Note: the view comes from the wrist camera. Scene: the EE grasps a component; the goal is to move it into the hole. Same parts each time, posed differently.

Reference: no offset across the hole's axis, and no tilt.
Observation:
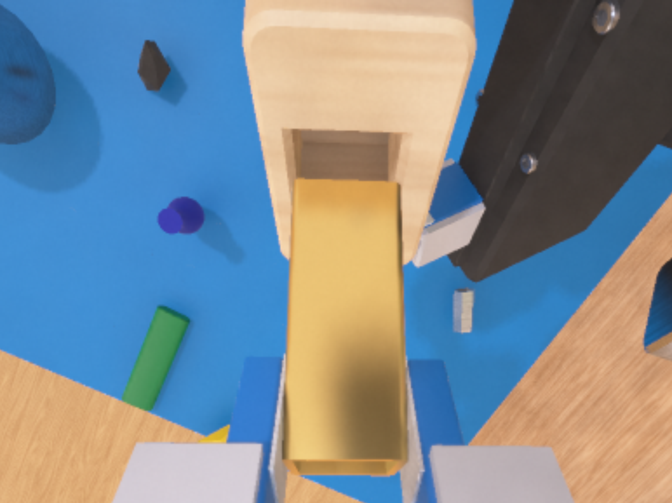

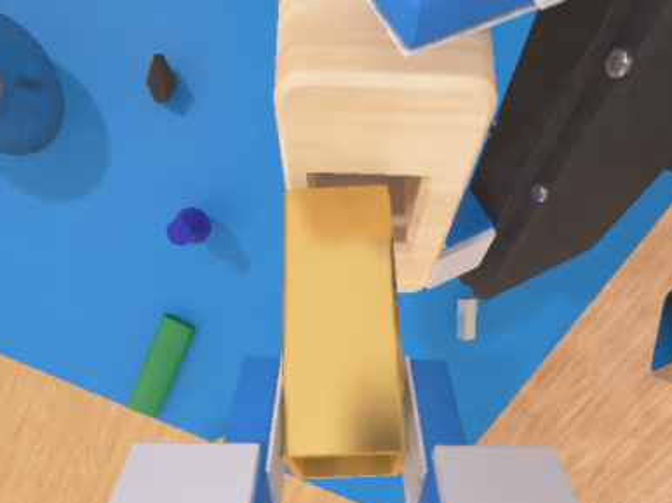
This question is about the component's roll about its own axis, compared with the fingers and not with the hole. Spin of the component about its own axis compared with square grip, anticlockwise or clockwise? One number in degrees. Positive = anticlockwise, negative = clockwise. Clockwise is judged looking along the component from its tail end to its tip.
3

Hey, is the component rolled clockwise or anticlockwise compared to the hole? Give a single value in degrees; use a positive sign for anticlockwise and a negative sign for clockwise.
3

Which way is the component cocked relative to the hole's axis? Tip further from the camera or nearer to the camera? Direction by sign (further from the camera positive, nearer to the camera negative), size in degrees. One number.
4

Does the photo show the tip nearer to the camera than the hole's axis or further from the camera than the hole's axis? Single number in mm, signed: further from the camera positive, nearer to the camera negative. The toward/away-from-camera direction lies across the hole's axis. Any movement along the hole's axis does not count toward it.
-2

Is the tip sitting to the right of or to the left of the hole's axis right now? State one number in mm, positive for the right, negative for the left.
-6

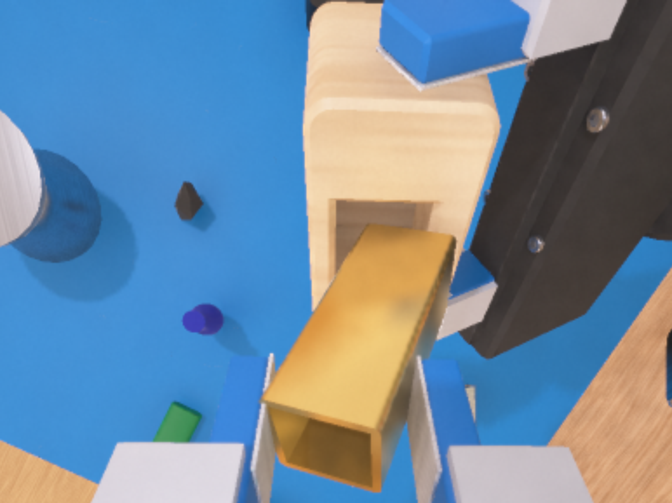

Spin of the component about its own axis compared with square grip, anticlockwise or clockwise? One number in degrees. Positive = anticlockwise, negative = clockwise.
6

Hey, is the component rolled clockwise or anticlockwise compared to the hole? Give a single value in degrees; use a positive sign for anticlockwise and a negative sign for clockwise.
7

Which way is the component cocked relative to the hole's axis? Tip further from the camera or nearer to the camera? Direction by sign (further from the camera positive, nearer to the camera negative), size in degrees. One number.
10

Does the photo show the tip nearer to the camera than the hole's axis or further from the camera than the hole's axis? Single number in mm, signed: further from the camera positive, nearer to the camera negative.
3

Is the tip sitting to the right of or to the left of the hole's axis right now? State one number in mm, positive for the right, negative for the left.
6

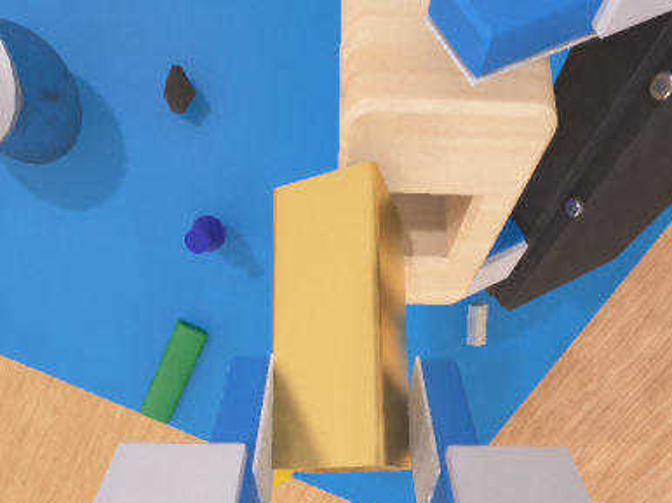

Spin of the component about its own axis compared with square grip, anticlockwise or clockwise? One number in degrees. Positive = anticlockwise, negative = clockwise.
23

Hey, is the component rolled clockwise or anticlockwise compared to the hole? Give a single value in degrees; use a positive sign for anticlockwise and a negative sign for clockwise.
23

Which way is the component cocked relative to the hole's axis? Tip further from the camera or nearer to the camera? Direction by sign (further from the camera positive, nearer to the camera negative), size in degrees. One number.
-6

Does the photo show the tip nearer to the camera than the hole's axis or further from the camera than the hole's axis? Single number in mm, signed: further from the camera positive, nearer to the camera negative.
-11

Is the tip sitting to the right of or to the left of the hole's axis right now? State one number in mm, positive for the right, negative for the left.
-15

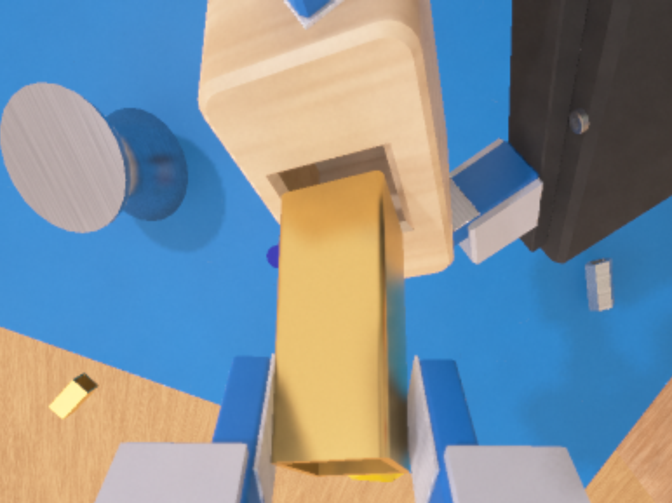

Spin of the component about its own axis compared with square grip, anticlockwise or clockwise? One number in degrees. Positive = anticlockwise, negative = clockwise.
20

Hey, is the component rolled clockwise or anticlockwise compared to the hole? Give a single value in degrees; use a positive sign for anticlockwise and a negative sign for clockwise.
0

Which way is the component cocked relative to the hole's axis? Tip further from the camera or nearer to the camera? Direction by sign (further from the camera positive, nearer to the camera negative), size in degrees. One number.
0

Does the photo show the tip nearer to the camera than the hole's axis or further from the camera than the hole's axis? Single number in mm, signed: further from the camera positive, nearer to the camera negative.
0

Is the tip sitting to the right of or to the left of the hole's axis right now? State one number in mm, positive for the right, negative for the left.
0

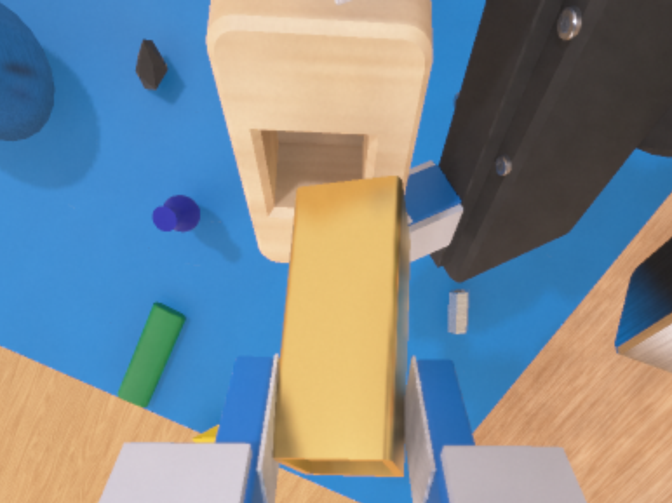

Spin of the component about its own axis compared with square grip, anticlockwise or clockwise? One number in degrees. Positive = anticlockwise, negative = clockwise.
15

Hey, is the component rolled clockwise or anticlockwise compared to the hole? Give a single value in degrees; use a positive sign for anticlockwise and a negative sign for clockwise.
15

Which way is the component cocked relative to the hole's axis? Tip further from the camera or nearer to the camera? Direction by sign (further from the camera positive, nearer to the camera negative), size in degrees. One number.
0

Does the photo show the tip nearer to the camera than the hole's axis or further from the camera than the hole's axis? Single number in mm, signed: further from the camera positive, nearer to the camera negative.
-2

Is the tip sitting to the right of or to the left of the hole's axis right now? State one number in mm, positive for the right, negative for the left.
9

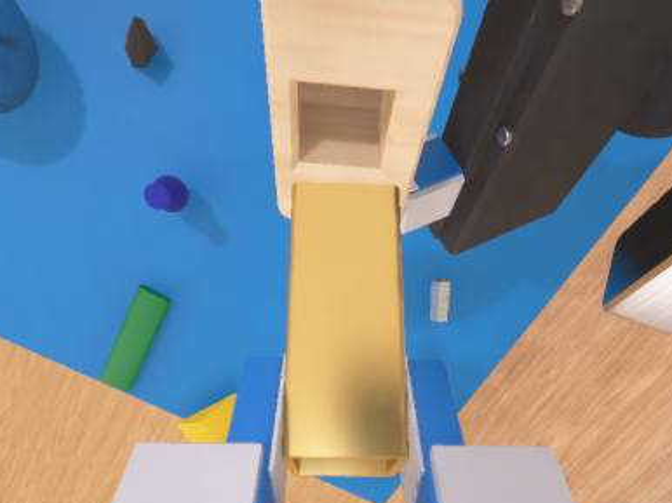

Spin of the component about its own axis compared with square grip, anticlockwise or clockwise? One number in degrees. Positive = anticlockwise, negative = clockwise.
0

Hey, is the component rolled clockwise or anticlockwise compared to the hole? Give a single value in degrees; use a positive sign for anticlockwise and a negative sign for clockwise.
3

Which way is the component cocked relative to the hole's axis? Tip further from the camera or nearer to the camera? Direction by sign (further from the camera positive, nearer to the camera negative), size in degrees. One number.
2

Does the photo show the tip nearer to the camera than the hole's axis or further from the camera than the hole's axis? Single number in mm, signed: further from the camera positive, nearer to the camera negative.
-5

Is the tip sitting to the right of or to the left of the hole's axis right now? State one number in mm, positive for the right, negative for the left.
0

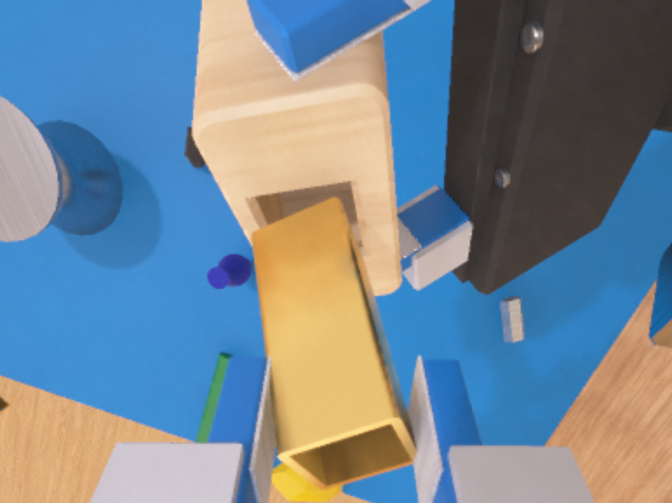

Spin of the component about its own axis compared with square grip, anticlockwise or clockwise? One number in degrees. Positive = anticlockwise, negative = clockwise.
20

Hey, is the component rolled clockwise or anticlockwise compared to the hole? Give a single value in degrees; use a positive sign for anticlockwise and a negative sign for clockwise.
8

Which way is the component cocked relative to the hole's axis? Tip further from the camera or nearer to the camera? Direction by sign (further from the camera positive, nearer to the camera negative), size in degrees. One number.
12

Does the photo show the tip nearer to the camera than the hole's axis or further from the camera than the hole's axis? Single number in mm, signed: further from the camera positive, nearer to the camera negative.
-2

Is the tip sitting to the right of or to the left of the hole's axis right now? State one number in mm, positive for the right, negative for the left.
0
